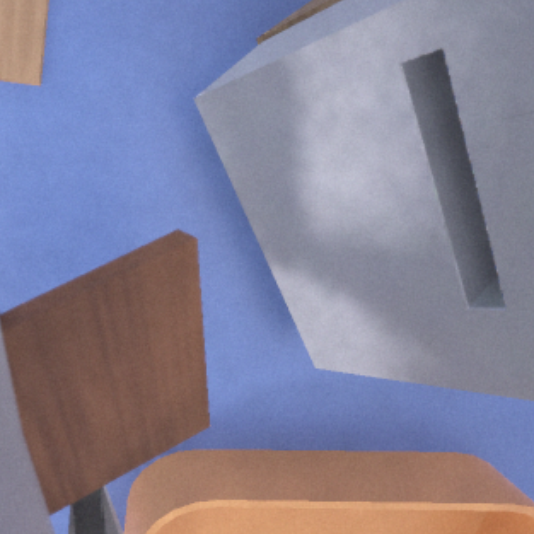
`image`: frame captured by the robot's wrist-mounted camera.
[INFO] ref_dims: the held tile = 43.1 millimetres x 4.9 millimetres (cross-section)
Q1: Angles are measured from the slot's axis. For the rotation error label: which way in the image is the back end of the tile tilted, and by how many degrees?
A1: Left, 16°
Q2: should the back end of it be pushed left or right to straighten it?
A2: right
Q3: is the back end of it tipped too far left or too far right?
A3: left
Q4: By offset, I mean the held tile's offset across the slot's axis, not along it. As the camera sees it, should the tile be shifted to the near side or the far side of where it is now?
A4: the near side
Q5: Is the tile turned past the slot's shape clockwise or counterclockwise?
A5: clockwise
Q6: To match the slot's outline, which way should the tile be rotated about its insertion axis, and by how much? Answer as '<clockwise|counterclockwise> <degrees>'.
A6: counterclockwise 19
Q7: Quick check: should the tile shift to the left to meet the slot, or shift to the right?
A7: It should shift to the right.
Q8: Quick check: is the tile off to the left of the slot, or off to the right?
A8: It's off to the left.
